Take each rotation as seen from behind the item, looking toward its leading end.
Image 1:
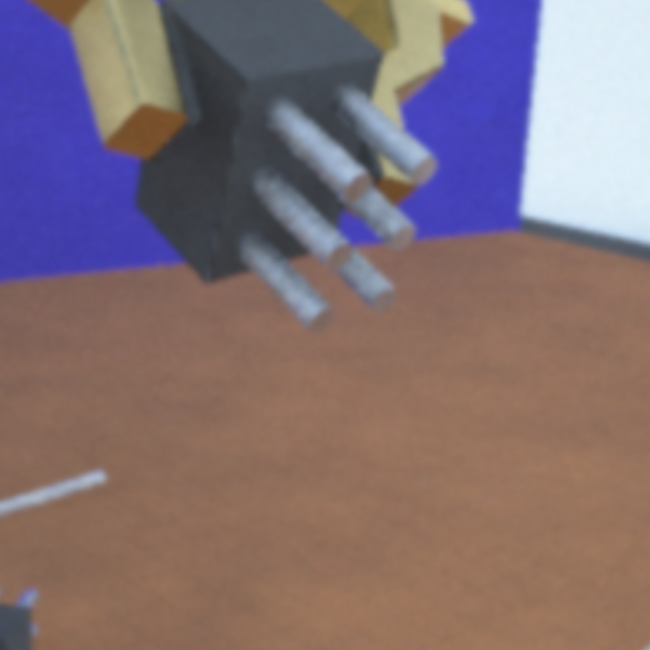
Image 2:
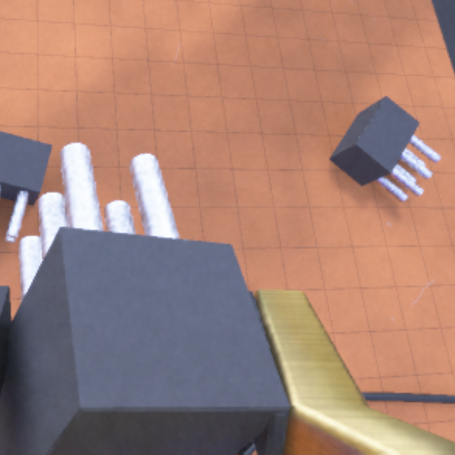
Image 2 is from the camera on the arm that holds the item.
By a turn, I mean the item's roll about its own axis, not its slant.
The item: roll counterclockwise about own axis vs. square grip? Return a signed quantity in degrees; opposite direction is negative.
-21.6
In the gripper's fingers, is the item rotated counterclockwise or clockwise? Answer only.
clockwise
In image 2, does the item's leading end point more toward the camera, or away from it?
away
